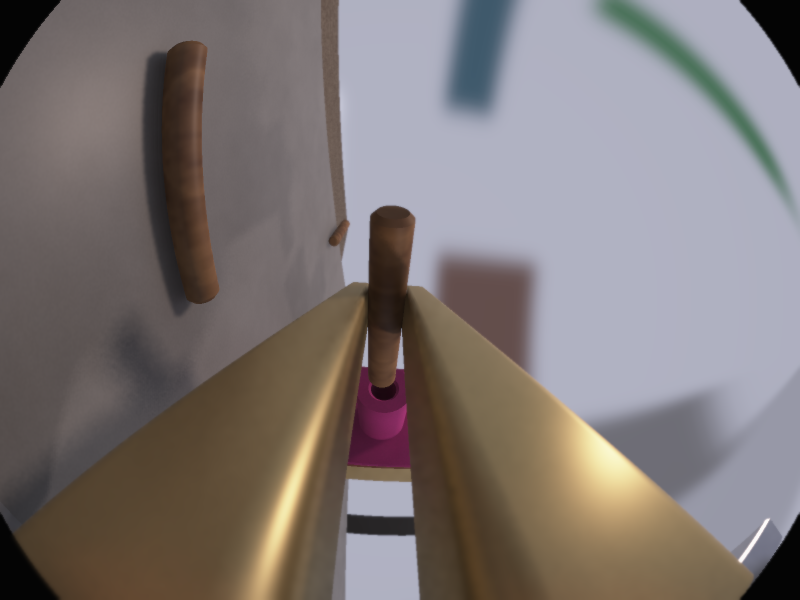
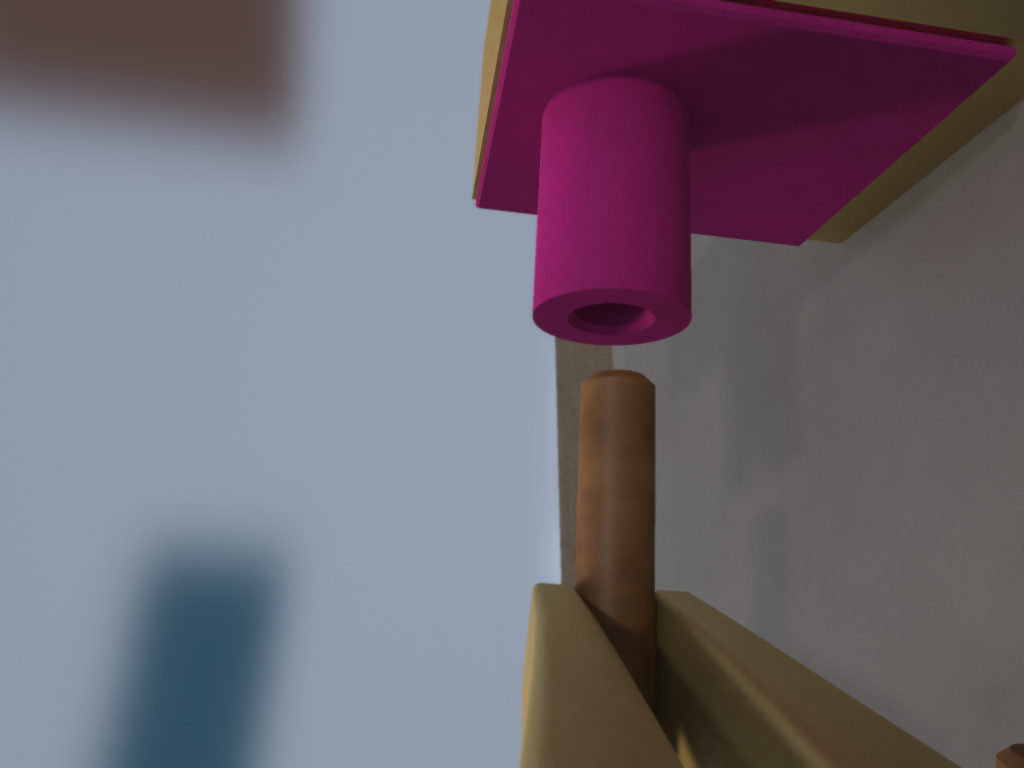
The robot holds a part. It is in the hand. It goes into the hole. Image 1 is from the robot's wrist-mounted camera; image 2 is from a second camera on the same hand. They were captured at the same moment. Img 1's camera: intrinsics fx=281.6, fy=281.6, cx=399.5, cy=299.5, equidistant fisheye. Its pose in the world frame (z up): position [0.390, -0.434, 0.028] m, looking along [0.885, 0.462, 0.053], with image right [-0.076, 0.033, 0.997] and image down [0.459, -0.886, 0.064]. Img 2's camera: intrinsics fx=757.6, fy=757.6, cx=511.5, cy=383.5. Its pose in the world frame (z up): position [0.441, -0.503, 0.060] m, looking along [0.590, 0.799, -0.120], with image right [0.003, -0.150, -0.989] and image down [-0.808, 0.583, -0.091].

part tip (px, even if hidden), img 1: [381, 377]
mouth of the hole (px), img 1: [383, 388]
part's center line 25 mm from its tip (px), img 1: [383, 342]
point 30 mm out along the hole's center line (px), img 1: [386, 349]
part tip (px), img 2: [618, 377]
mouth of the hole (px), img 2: [610, 319]
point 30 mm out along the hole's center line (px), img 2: [607, 501]
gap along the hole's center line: 10.0 mm
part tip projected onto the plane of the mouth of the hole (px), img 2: [619, 319]
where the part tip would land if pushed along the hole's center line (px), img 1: [381, 388]

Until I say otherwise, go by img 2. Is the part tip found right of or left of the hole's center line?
right

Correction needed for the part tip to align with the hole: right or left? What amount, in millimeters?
1.3 mm left

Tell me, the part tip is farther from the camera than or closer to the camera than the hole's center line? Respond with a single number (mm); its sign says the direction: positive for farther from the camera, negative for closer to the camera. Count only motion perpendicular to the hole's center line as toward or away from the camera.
-0.2

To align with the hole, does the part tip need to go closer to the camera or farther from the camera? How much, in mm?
0.2 mm farther

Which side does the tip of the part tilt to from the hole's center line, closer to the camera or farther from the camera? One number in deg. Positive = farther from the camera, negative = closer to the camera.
0

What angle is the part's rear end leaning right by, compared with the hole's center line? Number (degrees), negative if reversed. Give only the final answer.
0

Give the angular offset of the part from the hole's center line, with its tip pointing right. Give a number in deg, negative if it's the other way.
0
